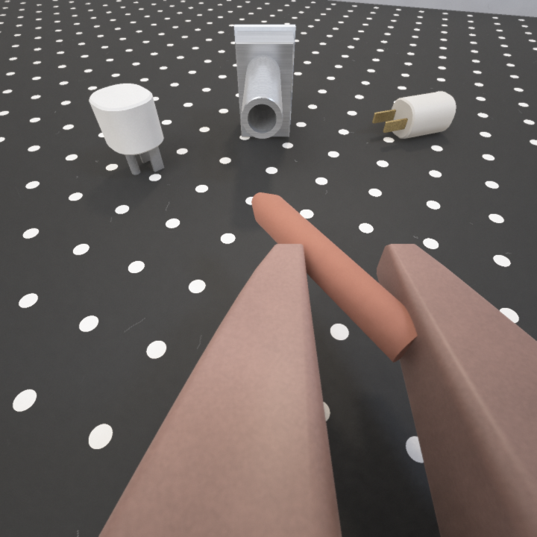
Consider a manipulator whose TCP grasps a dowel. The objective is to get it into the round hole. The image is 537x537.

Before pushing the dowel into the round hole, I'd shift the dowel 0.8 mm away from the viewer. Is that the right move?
No. That move goes the wrong way. Swing the dowel's rear end 33.7° to the left and 2.8° away from the viewer, pivoting on its leading end. Move the dowel 0.8 mm toward the viewer. Then guide it straight in.

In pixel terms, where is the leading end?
(258, 199)

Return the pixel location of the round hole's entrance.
(262, 119)

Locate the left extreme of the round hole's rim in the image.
(247, 118)

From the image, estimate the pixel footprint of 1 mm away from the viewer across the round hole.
2.2

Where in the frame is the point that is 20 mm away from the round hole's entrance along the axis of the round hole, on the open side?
(261, 141)

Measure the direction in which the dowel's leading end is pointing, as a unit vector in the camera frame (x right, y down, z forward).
[-0.56, -0.63, 0.54]

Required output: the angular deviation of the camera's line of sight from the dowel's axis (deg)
47.1

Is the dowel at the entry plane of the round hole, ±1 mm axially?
No

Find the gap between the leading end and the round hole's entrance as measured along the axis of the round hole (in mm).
56.5

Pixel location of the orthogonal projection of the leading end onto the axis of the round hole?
(259, 197)

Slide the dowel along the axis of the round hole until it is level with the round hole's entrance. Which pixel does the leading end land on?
(260, 120)
